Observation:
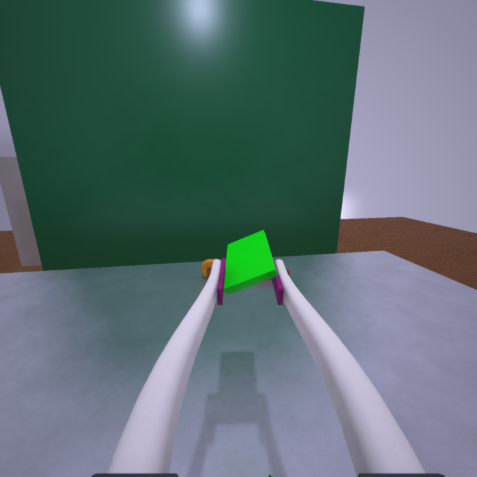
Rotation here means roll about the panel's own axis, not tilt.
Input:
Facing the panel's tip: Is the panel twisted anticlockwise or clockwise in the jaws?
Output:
Clockwise
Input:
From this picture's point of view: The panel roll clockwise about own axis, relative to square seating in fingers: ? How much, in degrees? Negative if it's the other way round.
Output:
-23.7
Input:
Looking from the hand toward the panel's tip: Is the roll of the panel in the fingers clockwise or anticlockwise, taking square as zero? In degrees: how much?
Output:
Anticlockwise, 23.7 degrees
